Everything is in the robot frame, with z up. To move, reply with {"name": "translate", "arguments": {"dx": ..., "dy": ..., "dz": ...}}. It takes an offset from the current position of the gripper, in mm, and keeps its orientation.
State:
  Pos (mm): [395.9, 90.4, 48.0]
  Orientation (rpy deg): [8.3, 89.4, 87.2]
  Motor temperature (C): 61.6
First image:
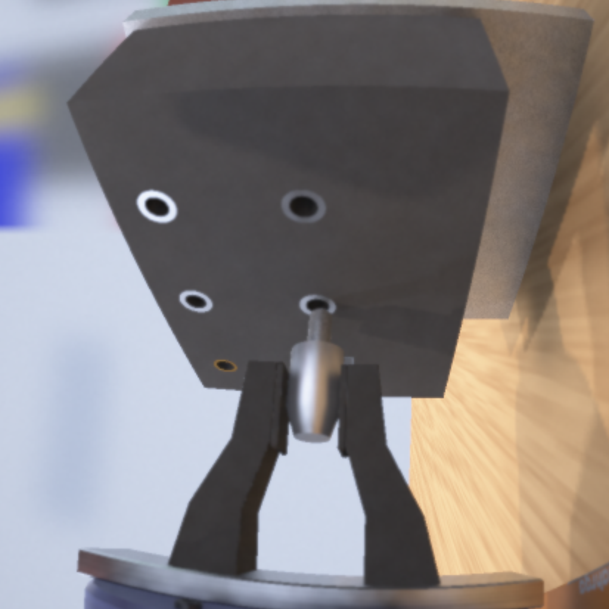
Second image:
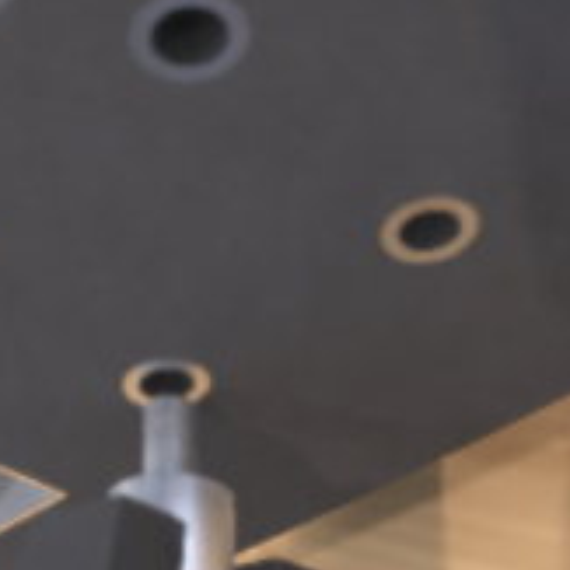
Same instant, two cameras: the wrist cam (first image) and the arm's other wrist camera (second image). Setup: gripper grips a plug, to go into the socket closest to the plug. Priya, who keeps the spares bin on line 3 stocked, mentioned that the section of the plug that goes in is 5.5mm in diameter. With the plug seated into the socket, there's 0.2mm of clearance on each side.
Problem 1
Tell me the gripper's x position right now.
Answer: 395.9 mm
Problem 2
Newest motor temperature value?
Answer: 61.6 C
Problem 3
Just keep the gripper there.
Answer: {"name": "translate", "arguments": {"dx": 0.0, "dy": 0.0, "dz": 0.0}}
